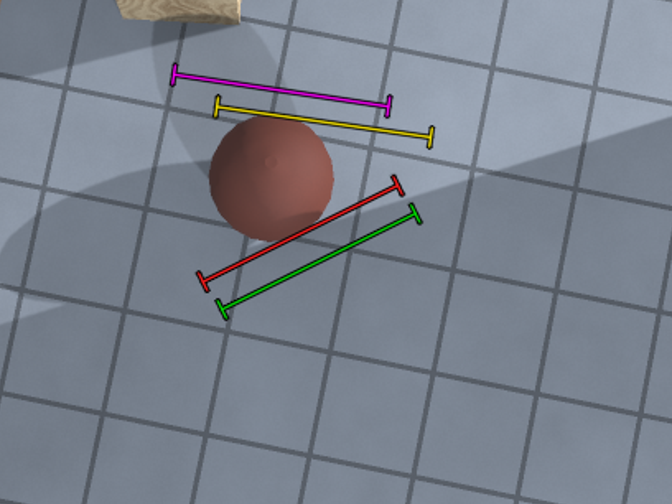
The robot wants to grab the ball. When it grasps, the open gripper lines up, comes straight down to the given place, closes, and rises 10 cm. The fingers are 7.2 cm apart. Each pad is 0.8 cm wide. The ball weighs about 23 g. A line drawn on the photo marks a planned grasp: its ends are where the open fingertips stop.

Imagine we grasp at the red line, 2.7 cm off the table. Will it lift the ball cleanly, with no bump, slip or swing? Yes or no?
No
